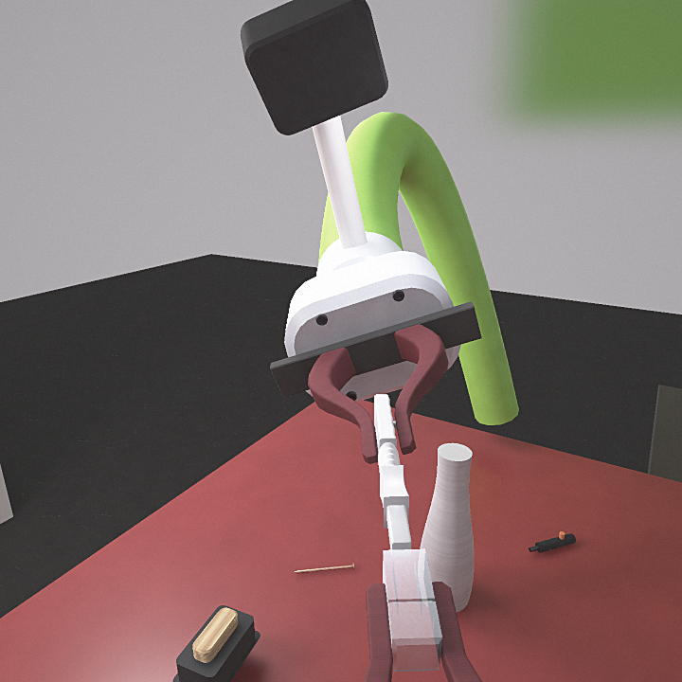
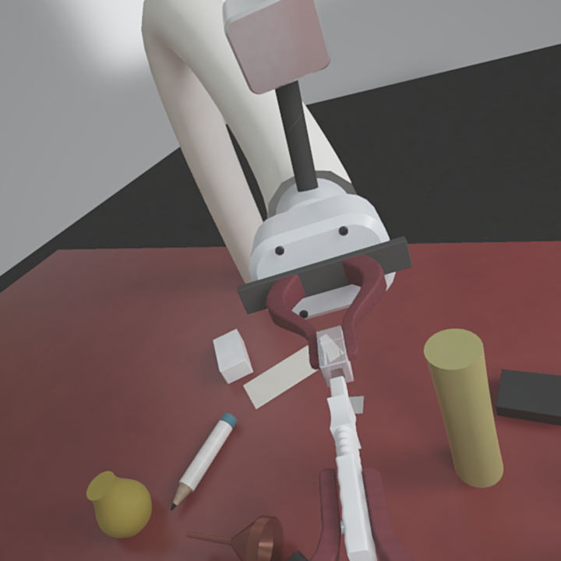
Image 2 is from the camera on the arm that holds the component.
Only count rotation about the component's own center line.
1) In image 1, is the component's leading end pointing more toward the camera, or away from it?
Toward

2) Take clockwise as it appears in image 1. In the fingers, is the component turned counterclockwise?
No

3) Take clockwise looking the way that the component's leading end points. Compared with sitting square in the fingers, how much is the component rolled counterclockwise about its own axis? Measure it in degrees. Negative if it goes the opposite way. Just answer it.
17

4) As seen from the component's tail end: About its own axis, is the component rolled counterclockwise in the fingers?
Yes
